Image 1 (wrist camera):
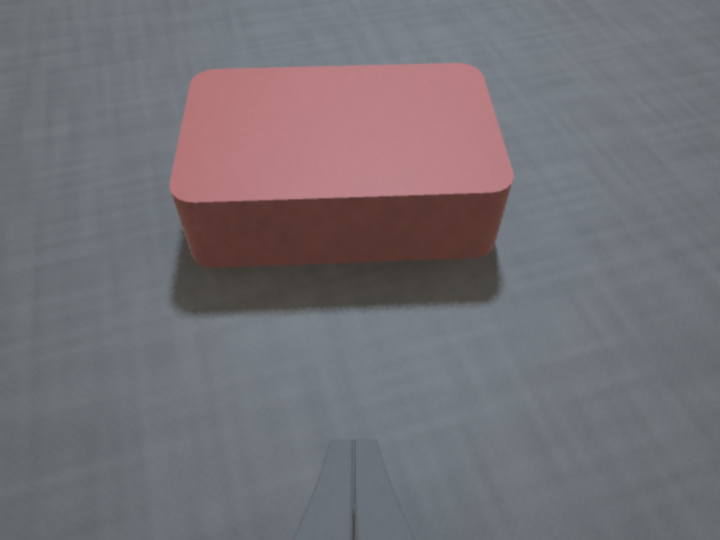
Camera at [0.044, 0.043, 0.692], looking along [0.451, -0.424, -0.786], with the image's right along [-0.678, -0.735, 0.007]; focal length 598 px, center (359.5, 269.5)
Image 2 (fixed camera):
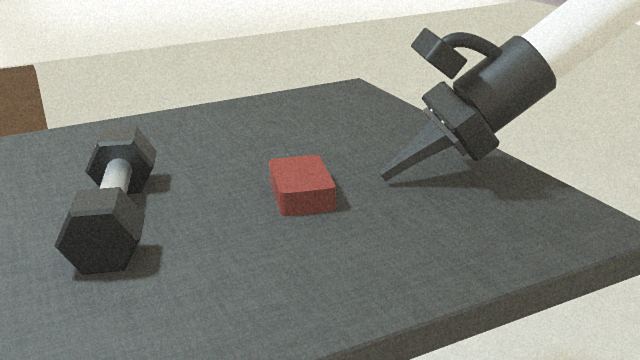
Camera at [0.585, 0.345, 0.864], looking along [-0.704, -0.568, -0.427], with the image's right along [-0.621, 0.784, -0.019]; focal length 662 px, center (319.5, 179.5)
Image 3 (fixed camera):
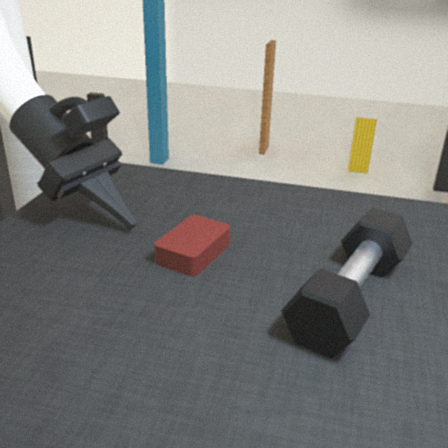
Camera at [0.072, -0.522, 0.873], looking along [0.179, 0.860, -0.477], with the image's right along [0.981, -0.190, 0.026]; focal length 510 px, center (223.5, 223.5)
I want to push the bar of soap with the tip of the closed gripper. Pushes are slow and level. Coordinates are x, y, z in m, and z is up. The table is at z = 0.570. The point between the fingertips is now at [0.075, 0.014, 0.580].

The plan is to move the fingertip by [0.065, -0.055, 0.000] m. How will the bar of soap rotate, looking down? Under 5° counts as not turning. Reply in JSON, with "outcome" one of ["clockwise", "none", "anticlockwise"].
{"outcome": "none"}
